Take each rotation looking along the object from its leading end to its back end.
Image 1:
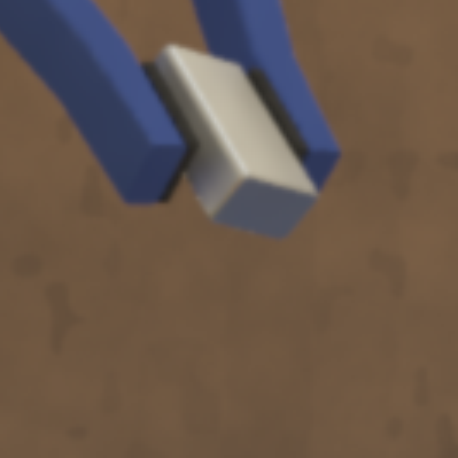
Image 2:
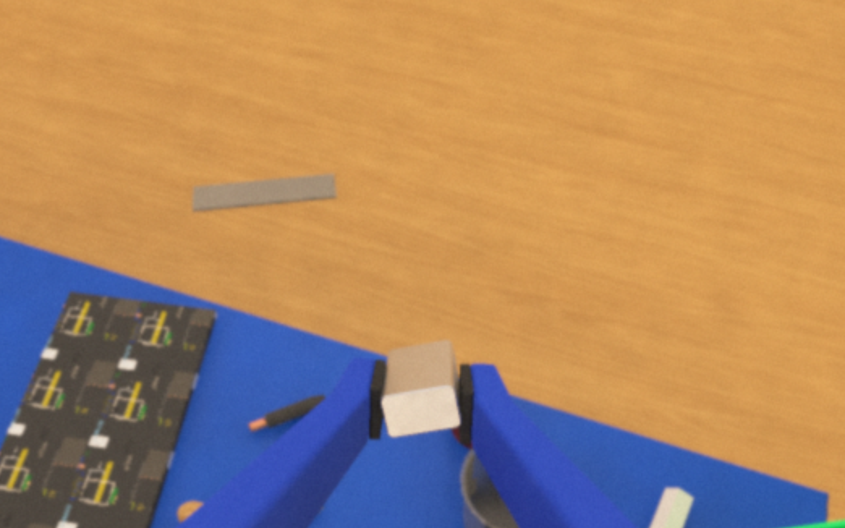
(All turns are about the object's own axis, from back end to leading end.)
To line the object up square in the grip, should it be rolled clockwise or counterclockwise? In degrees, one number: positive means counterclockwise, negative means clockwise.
13

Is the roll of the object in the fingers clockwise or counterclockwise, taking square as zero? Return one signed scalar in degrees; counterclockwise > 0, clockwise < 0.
-13
